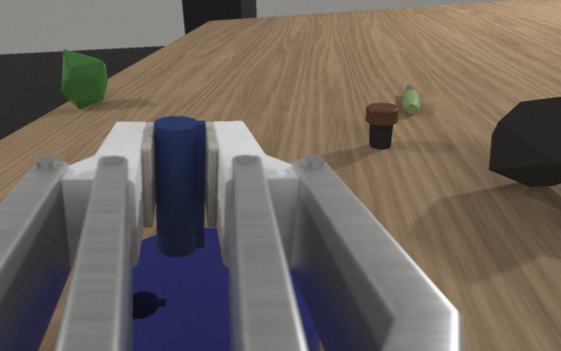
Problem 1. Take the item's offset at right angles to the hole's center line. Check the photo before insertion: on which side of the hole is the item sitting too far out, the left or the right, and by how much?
The right, 15 mm

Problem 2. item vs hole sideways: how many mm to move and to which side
15 mm, left

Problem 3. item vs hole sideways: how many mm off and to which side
15 mm, right

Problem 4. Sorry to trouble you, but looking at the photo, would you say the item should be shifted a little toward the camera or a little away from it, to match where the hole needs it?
away

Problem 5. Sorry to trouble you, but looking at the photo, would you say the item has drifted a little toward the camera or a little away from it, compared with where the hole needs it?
toward

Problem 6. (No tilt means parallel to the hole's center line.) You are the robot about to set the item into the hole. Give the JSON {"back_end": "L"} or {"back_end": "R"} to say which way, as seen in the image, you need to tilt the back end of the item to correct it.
{"back_end": "L"}

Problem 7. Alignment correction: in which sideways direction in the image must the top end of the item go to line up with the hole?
Left

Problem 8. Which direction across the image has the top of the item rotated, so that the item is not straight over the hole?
Right
